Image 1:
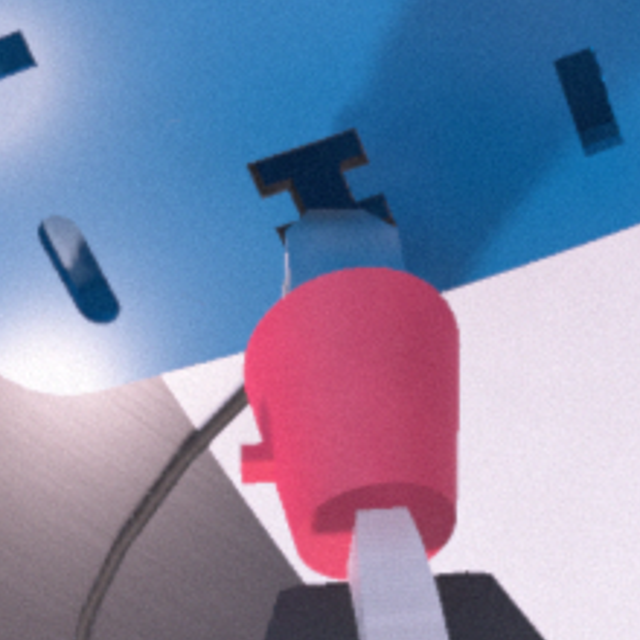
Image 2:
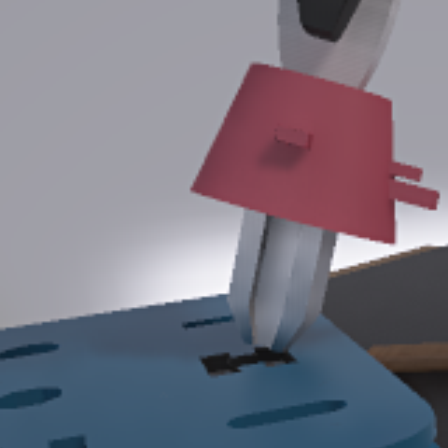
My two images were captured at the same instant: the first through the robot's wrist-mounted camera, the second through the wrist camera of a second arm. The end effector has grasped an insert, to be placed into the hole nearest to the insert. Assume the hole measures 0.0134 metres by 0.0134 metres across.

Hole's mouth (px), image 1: (321, 196)
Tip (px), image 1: (332, 227)
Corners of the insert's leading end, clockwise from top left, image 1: (308, 209), (360, 208), (356, 243), (305, 244)
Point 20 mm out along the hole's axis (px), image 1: (310, 282)
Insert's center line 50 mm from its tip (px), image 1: (389, 625)
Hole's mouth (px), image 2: (247, 359)
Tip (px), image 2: (267, 345)
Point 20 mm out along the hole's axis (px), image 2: (225, 232)
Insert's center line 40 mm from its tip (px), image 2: (321, 86)
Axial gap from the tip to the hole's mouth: 1.6 mm
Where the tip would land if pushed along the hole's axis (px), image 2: (268, 355)
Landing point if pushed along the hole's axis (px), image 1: (333, 220)
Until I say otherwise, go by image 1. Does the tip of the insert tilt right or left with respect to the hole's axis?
Left
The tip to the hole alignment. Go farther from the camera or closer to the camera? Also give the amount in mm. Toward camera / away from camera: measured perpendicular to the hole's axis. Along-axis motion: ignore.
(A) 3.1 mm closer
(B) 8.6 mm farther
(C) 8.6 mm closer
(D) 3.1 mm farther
A
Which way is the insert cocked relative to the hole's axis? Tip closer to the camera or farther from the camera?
Closer
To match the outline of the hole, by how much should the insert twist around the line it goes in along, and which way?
Anticlockwise, 24.9°.
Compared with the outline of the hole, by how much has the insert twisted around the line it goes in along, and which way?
Clockwise, 24.9°.
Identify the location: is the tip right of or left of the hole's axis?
Right
